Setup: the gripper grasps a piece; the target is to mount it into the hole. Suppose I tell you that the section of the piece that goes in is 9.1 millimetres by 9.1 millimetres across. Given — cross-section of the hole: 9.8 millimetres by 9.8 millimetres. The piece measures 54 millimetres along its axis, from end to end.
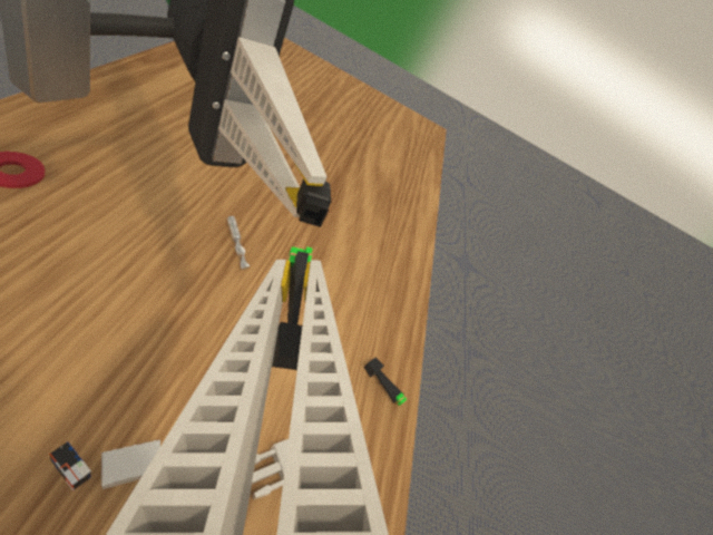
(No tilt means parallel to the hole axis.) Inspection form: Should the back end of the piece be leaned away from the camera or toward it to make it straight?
The back end should be leaned 13° toward the camera.

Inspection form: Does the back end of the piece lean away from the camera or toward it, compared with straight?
The back end leans 13° away from the camera.

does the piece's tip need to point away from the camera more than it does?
yes

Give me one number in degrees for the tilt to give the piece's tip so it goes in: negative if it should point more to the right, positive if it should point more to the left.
+4°

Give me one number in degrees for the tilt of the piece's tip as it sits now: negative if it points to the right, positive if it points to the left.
-4°

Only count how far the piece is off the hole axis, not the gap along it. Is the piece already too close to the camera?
No

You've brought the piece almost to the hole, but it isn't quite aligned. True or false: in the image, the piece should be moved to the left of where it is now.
False

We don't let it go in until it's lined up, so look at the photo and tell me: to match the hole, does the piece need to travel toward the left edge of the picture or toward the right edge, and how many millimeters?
Toward the right edge, 6 mm
